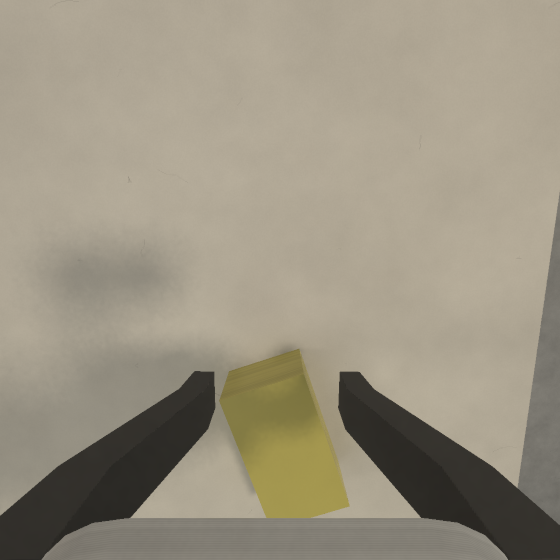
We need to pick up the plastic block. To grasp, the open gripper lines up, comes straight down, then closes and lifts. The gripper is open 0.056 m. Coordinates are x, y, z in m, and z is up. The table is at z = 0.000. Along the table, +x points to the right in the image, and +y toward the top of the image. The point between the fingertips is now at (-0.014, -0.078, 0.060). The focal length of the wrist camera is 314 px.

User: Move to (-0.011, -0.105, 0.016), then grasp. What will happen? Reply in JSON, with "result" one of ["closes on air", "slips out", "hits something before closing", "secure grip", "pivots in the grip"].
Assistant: {"result": "hits something before closing"}

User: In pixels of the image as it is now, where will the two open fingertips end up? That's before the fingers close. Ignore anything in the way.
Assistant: (235, 394) and (328, 395)
